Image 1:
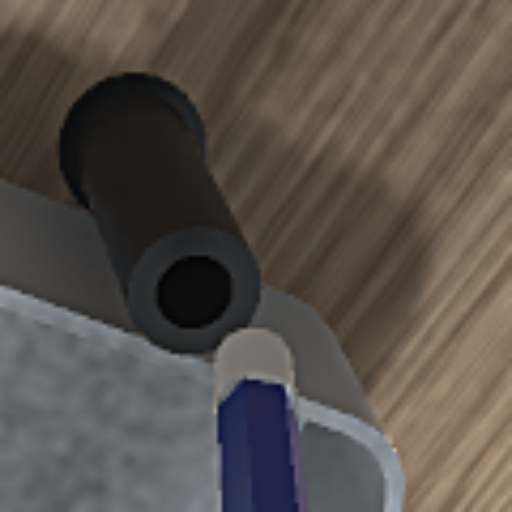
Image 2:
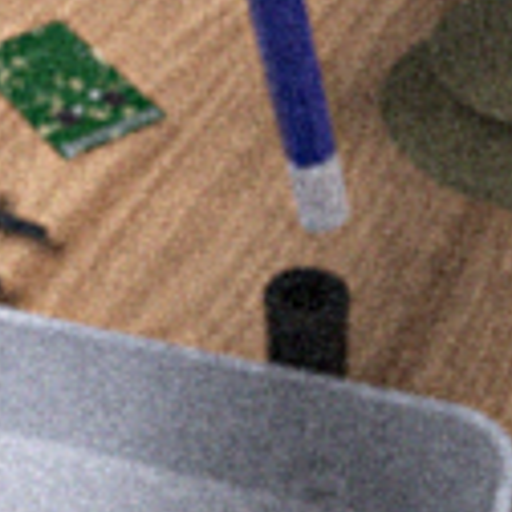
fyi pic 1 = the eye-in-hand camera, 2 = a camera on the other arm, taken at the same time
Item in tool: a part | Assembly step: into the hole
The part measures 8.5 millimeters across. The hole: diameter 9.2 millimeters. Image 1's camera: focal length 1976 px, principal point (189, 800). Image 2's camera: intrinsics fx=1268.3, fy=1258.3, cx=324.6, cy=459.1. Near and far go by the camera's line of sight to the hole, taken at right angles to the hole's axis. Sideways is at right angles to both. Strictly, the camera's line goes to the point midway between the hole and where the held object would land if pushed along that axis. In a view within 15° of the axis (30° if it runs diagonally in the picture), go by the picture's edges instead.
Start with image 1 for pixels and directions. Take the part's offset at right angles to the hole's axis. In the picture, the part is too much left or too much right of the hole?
Too much right
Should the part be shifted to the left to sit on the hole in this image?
Yes
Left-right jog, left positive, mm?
2.9 mm
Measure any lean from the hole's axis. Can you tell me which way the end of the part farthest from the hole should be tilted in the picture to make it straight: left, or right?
Right
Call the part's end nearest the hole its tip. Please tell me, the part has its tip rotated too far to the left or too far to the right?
Too far to the right.
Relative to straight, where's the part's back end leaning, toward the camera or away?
It's leaning toward the camera.
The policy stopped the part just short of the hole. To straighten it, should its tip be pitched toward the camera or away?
Its tip should be pitched toward the camera.
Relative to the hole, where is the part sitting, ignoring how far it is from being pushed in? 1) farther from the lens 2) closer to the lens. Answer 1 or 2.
1
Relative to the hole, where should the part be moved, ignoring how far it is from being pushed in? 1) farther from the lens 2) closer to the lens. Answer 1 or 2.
2
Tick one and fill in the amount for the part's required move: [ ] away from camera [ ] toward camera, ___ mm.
Toward camera, 1.6 mm
